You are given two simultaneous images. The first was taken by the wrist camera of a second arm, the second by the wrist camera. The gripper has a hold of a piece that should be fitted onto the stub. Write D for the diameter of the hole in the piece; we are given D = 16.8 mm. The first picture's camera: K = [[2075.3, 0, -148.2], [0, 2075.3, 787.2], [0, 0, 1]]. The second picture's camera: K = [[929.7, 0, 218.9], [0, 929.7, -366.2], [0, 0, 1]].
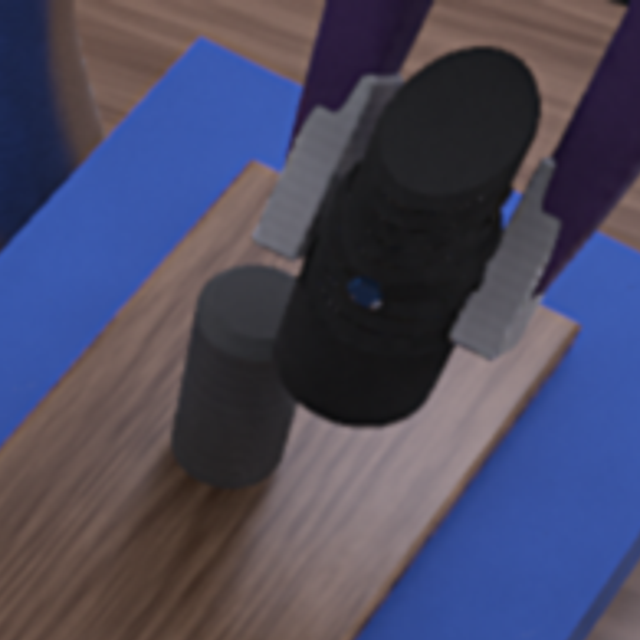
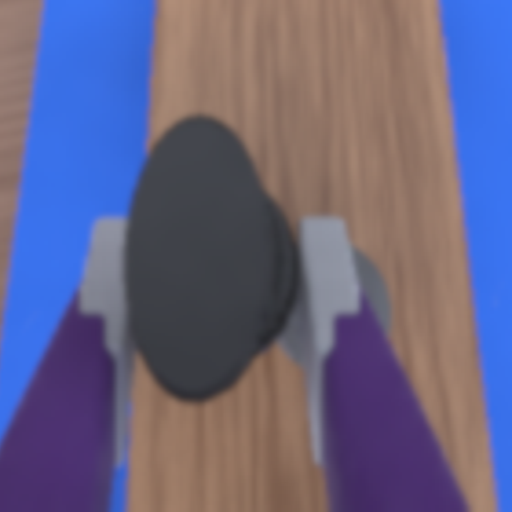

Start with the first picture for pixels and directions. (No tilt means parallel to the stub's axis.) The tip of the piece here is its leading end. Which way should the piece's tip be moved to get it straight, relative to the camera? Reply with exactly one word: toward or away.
toward
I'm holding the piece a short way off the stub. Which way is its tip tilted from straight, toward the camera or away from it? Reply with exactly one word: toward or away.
away
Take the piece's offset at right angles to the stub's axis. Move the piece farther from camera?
Yes
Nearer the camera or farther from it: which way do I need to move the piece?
Farther from it.
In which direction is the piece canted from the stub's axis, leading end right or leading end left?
left
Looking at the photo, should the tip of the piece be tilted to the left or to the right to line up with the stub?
To the right.
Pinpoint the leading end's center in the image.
(354, 360)
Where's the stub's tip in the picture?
(260, 301)
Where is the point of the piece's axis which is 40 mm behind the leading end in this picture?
(453, 136)
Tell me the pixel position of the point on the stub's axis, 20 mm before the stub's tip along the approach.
(287, 189)
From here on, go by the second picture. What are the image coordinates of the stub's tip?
(335, 307)
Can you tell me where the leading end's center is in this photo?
(226, 271)
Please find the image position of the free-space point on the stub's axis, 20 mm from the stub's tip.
(352, 305)
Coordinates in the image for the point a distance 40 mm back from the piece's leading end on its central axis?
(197, 248)
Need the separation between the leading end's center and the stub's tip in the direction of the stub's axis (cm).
0.28 cm
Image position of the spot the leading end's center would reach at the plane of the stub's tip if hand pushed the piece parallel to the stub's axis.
(226, 272)
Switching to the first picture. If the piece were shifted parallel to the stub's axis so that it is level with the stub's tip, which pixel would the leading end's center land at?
(350, 375)
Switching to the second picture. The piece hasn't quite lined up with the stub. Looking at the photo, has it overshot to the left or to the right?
It has overshot to the left.
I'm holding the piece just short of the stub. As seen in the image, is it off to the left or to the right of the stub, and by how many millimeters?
To the left, 15.3 mm
